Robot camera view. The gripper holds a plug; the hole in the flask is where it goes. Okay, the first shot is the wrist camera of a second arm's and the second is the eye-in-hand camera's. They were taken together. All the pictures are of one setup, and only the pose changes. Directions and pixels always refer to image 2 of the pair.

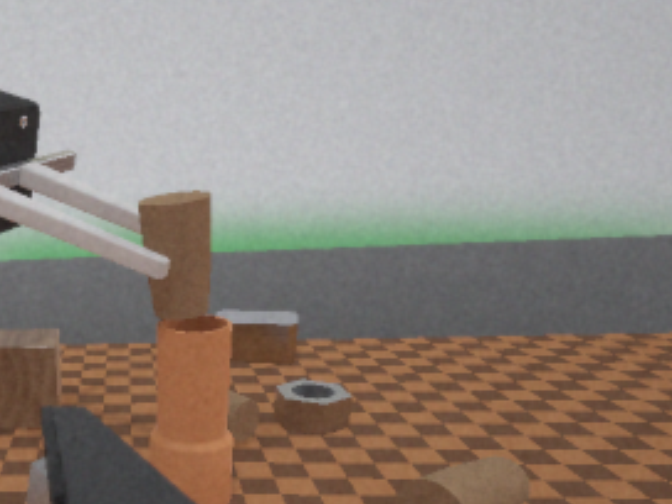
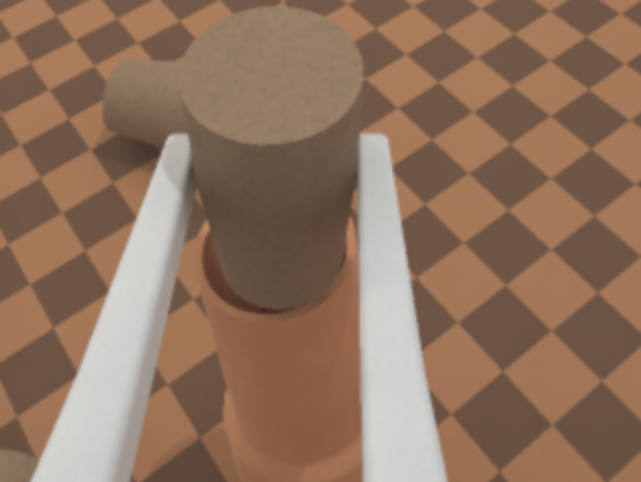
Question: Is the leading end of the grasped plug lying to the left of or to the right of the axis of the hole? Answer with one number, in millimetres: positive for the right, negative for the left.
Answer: 1.0
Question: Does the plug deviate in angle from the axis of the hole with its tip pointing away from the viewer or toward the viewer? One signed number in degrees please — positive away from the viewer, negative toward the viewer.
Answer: 3
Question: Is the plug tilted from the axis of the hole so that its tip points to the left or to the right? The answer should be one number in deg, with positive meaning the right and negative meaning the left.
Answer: -5

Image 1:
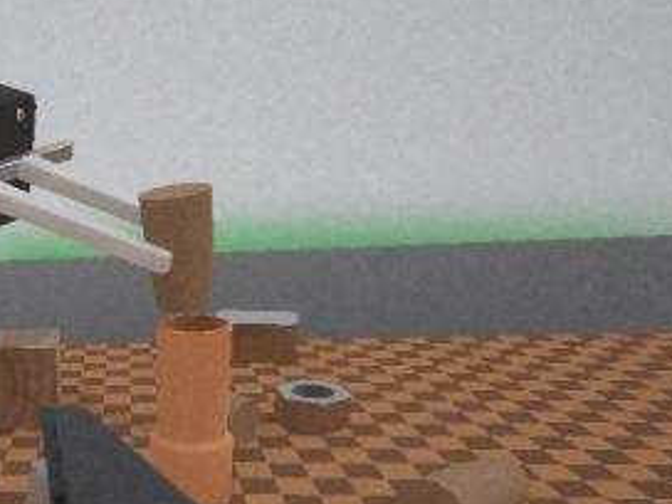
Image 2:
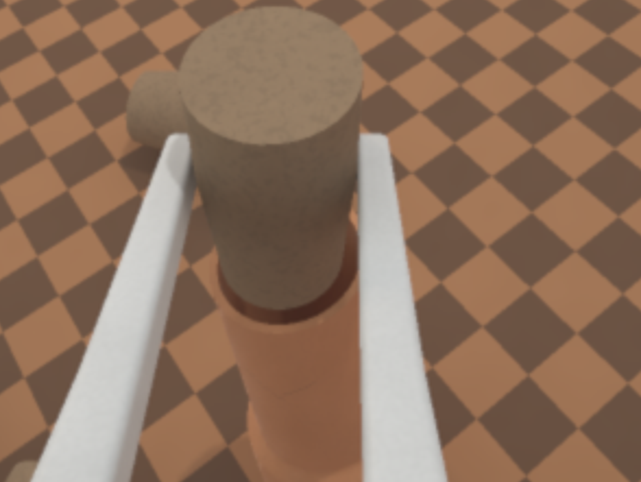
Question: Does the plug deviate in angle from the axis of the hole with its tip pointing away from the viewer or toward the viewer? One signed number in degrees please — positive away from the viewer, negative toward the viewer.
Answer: 4
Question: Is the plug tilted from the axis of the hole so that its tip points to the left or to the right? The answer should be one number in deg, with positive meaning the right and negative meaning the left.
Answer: -7

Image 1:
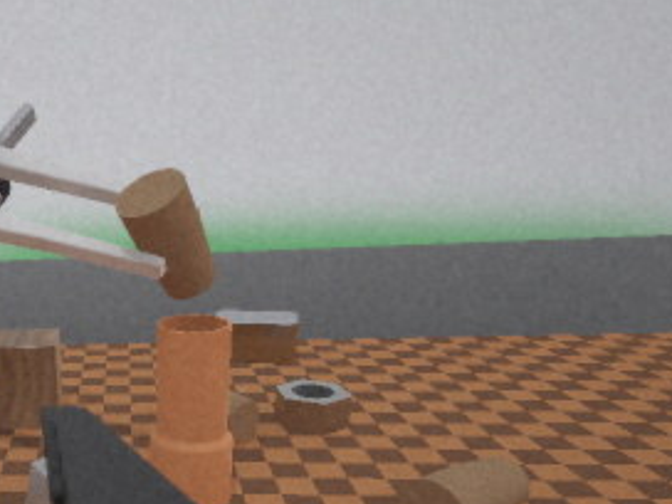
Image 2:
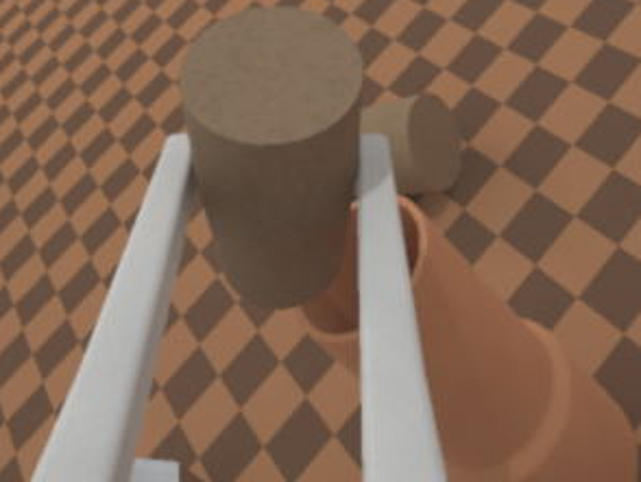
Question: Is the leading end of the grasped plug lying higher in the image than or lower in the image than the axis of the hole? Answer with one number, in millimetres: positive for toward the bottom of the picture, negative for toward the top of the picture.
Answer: 7.3
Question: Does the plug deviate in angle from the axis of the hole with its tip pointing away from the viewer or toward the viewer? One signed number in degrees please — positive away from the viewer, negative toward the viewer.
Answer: 26
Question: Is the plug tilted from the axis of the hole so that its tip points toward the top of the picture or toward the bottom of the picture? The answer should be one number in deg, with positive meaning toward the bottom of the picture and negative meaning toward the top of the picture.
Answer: 24

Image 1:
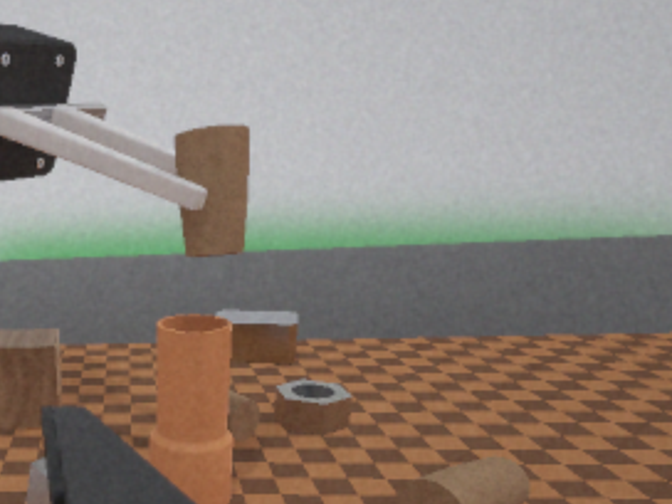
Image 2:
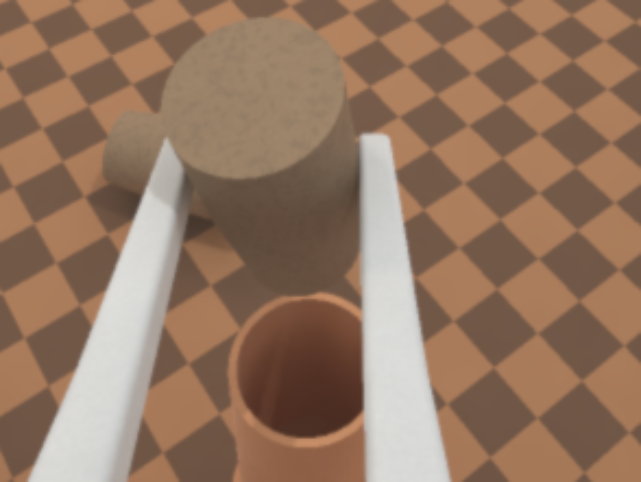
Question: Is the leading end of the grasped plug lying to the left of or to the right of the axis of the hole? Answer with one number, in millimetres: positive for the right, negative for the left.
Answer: -0.1
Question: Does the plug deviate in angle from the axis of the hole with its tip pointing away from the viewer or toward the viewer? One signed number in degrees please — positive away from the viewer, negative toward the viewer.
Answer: 8
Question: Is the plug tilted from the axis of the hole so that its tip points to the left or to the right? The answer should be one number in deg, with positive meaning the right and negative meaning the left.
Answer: 8

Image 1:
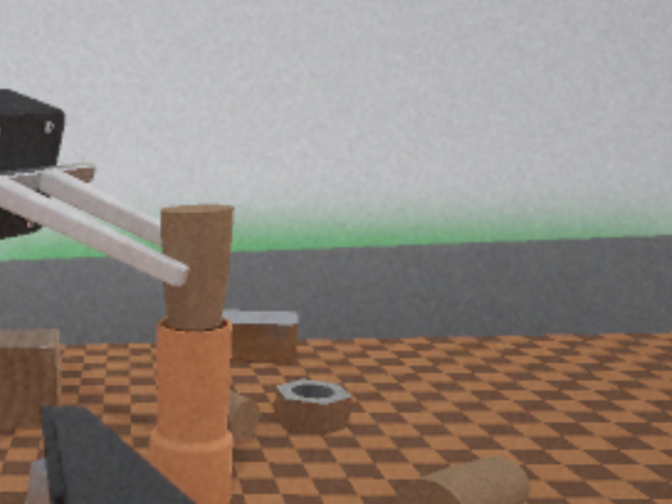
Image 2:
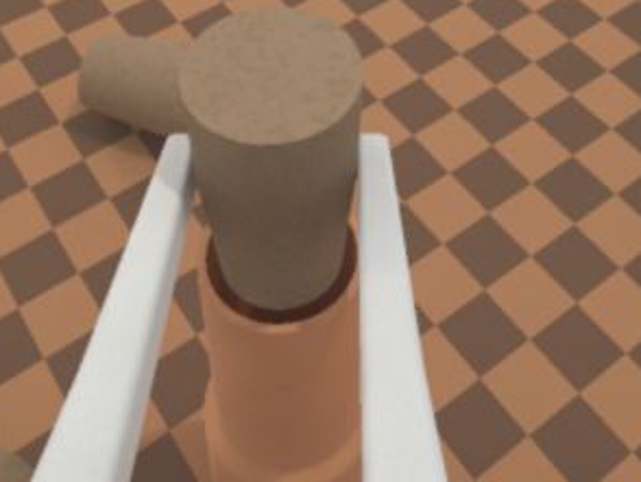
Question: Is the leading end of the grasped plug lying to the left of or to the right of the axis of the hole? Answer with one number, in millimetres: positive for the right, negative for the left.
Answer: 0.0
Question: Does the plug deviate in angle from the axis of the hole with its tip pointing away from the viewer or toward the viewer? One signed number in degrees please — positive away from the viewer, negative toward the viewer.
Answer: 0
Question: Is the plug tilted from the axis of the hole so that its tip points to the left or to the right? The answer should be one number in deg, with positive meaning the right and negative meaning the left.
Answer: 0

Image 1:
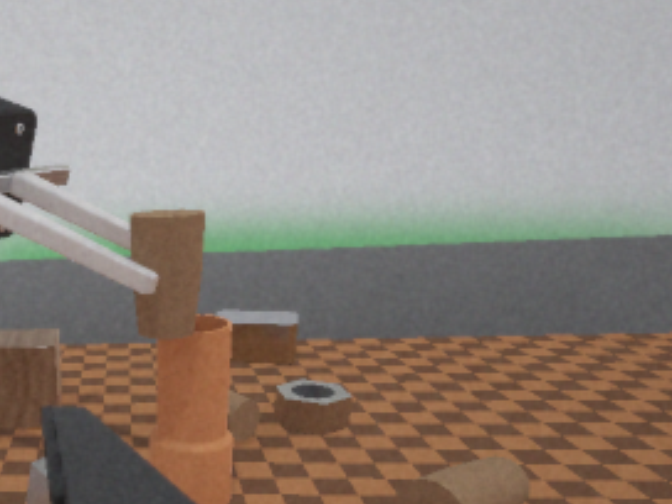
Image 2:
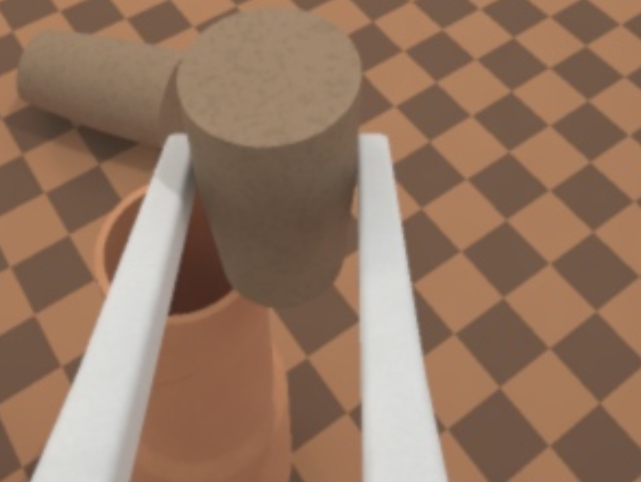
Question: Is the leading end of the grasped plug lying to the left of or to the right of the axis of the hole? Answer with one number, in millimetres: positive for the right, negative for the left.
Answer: 17.1
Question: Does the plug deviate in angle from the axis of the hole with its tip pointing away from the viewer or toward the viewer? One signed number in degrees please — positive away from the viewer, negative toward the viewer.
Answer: 0
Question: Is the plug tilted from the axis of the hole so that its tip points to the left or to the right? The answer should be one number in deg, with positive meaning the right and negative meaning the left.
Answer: 1
